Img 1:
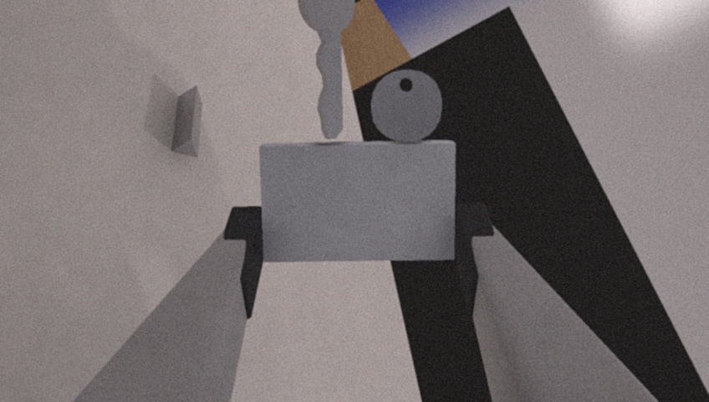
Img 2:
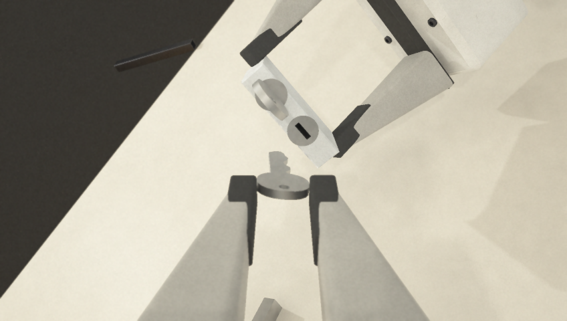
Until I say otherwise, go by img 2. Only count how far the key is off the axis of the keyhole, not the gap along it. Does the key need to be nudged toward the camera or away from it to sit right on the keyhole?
Toward it
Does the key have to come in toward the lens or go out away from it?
in
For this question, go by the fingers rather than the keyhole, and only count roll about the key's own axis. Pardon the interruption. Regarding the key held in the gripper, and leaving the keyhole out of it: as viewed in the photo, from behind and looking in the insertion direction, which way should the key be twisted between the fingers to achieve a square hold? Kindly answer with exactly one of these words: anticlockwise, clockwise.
anticlockwise
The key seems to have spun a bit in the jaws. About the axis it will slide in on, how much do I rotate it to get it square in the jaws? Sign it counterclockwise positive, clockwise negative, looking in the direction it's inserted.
6°
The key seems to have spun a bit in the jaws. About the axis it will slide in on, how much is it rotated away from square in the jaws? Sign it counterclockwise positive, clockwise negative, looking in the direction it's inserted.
-6°
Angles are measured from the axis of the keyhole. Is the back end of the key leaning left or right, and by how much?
Right, 4°
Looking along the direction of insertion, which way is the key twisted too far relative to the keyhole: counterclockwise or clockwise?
counterclockwise
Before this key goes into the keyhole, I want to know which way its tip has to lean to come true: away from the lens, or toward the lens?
Toward the lens
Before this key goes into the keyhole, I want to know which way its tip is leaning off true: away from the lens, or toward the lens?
Away from the lens
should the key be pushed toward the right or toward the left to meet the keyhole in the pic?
toward the right
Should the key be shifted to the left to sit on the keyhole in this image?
No
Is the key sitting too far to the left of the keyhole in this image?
Yes
